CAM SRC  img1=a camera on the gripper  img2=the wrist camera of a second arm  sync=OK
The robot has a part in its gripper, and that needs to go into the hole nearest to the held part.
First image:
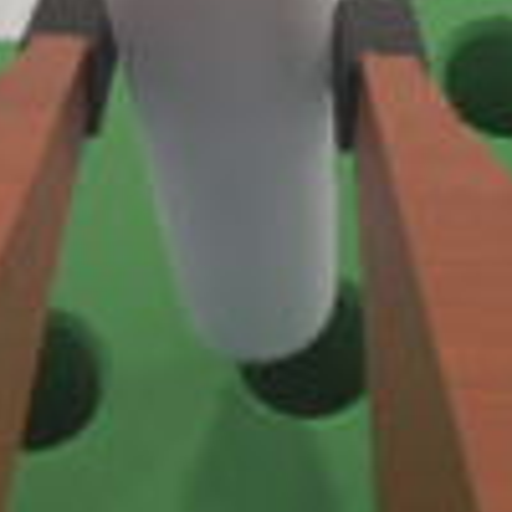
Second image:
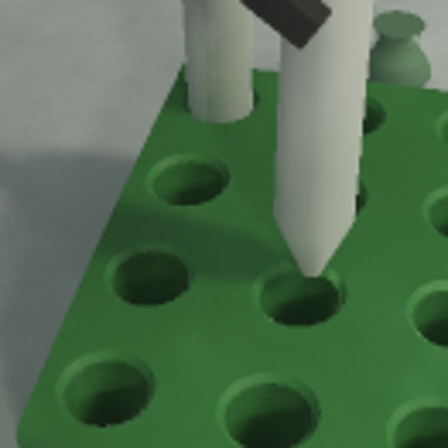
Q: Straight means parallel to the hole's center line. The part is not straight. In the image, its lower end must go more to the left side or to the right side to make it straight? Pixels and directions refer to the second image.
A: right
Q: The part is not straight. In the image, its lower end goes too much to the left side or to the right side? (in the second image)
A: left
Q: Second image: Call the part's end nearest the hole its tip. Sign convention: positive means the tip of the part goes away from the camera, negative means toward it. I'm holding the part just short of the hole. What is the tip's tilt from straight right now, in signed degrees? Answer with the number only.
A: -6
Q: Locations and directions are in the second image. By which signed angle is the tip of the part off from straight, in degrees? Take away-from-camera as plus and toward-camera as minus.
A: -6°
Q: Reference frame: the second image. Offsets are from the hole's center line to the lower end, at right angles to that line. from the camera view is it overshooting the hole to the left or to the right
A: to the right
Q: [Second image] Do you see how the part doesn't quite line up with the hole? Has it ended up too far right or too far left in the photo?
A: It's ended up too far right.
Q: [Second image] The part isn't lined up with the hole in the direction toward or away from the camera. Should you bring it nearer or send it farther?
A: Nearer
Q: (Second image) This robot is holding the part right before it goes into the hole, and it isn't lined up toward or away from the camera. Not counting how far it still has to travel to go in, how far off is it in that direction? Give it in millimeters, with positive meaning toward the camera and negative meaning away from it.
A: -6.3 mm
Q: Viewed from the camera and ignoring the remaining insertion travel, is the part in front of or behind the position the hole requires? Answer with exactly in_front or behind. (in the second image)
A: behind
